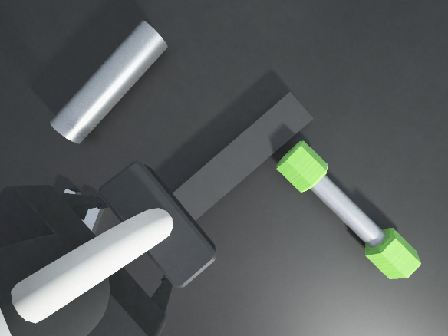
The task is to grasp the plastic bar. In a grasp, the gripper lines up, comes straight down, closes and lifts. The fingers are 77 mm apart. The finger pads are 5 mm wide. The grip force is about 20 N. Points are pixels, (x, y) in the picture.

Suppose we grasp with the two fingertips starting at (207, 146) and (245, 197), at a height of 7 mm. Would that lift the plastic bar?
Yes.
